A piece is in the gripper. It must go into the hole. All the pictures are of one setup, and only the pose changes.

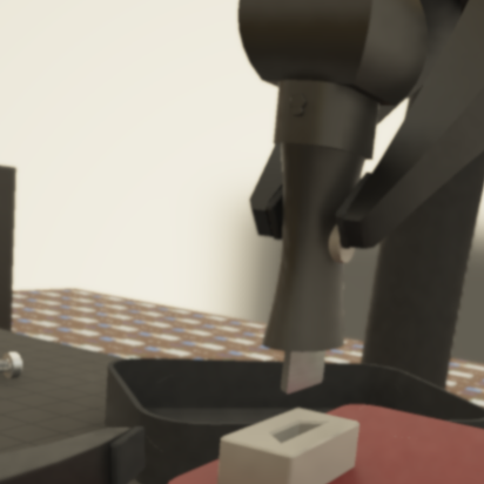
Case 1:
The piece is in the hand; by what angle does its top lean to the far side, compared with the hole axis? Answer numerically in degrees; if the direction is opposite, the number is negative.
0
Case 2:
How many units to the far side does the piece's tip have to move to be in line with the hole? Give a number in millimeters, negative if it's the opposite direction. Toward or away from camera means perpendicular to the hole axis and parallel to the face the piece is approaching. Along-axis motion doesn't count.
0.0

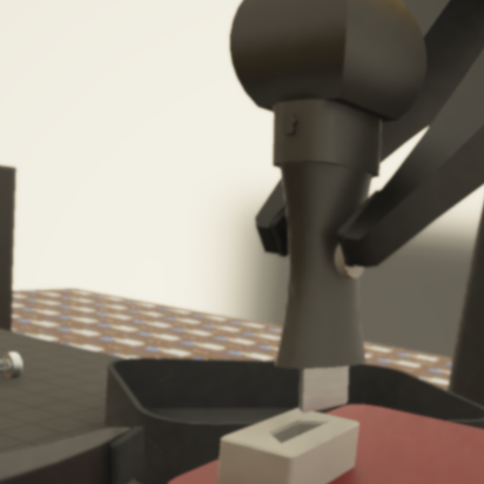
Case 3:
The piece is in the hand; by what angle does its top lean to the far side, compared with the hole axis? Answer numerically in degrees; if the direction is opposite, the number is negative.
4
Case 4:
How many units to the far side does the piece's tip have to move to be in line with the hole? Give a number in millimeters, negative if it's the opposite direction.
2.6

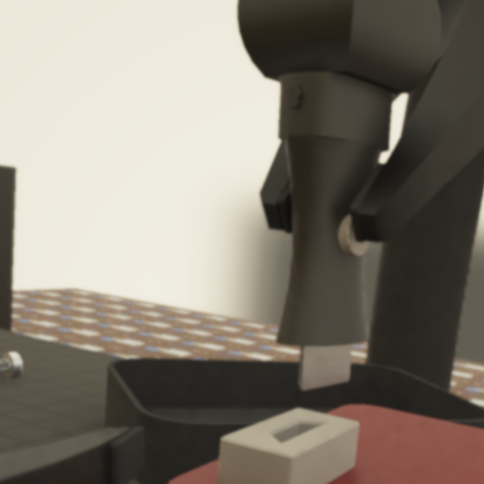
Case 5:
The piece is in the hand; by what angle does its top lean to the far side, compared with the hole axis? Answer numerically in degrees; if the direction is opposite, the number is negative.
1
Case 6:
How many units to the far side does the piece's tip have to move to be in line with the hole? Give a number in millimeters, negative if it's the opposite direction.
2.3

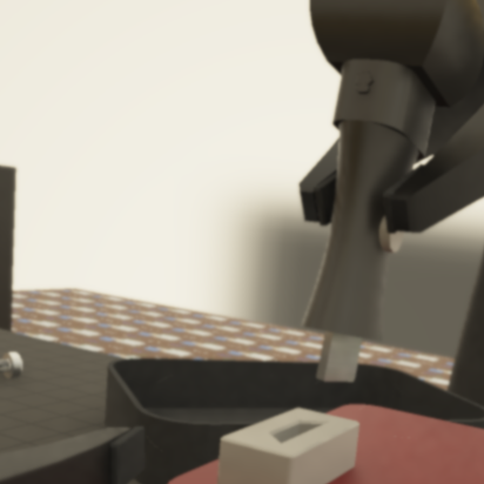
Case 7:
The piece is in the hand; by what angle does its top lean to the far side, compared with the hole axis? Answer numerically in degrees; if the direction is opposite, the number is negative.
8
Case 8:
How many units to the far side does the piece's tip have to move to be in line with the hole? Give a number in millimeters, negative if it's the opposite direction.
6.5

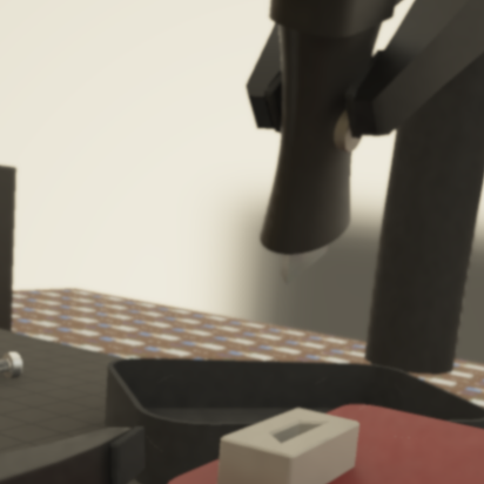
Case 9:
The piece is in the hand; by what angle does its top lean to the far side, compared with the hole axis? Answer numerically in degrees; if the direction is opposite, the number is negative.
-28
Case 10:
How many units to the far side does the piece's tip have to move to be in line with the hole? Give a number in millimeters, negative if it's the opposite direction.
1.0

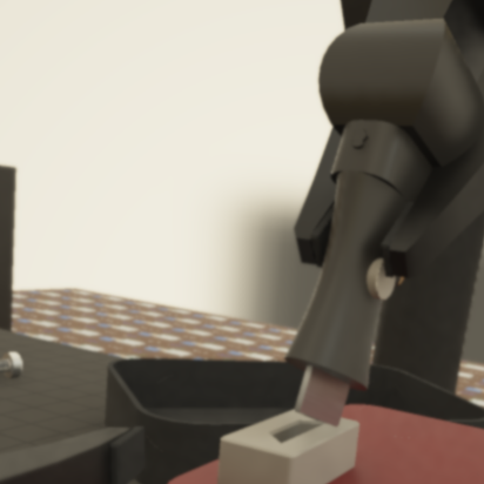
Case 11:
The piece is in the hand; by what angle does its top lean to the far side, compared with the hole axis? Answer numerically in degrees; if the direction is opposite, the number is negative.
18
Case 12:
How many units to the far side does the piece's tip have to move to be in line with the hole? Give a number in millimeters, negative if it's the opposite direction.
6.5

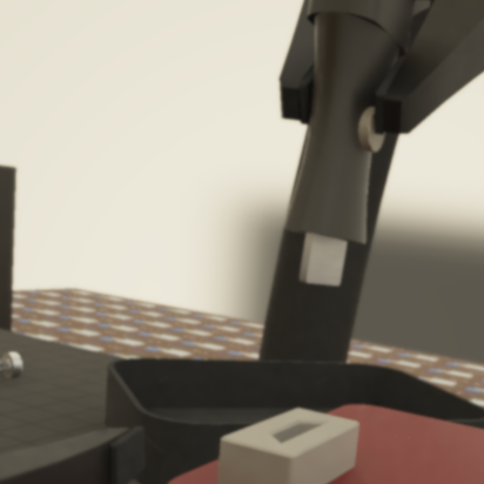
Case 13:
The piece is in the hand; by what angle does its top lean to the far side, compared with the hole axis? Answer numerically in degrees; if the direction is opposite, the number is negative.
3
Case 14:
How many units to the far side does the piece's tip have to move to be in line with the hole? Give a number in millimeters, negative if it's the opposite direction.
2.3

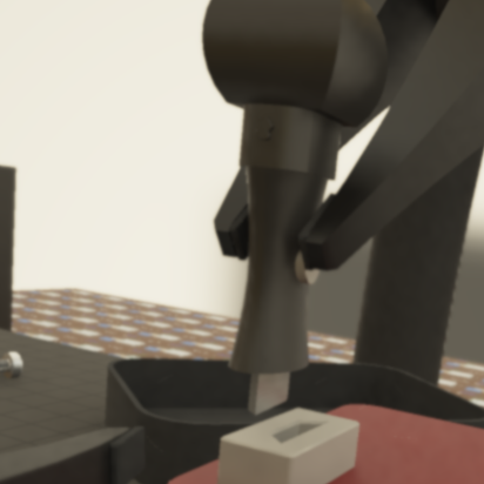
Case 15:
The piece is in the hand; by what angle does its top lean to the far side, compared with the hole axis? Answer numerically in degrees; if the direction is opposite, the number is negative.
0
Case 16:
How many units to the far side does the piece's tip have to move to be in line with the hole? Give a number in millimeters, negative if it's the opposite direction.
0.1
